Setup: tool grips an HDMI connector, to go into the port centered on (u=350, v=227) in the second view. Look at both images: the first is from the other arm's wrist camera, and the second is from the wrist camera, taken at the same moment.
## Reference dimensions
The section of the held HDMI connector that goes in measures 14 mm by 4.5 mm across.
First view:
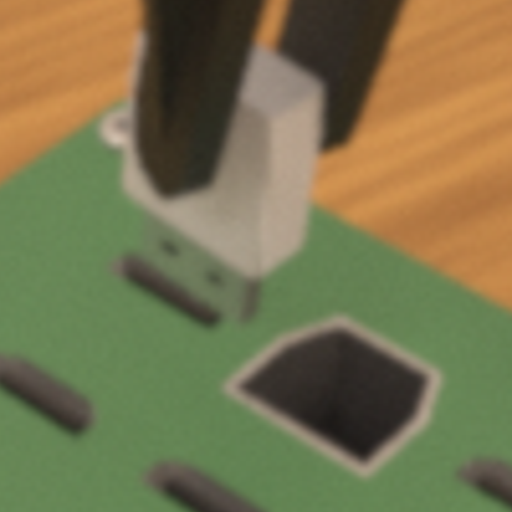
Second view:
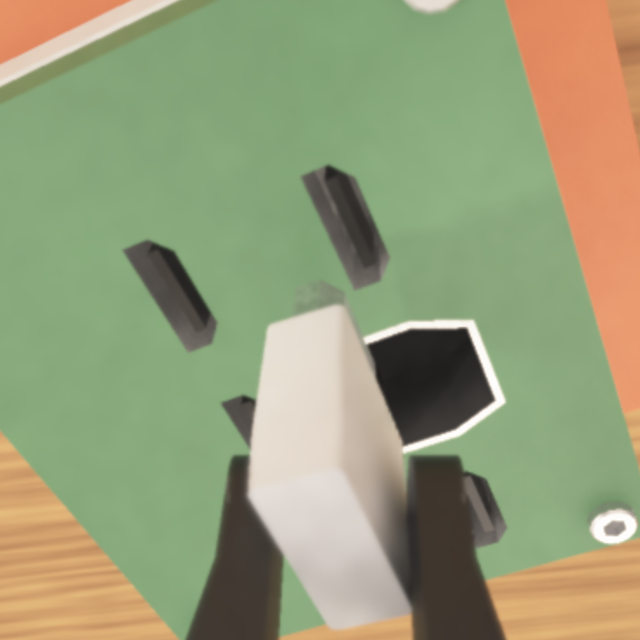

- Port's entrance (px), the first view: (171, 287)

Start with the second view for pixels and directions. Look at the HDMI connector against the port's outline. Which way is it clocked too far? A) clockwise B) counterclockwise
A

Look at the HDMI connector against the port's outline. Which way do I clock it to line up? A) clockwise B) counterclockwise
B
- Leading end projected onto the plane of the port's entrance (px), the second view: (340, 295)

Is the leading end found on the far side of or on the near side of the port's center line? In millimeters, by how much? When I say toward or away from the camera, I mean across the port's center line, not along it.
8.4 mm to the far side
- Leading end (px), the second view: (339, 333)
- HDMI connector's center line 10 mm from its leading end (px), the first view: (211, 211)
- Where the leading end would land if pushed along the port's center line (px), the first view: (198, 339)

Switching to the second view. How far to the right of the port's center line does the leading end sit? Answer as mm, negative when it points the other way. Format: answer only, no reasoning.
-1.2

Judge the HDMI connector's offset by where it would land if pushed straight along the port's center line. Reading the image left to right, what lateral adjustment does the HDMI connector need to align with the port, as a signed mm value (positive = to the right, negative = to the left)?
+1.2 mm
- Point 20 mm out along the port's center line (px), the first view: (182, 143)
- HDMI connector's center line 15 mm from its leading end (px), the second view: (337, 427)

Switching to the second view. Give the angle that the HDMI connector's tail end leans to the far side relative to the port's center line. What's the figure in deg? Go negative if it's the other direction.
2.8

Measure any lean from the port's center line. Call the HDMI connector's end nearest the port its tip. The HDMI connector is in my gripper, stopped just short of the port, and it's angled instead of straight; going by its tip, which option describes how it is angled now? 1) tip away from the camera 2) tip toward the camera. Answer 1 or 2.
2
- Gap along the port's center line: 8.1 mm
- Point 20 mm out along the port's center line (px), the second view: (352, 323)
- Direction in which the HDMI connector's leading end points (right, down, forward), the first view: [-0.01, 0.68, 0.73]
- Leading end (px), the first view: (203, 282)

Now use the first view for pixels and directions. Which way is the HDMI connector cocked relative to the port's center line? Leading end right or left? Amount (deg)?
1.1° left

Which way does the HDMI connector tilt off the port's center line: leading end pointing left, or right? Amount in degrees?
1.1° left
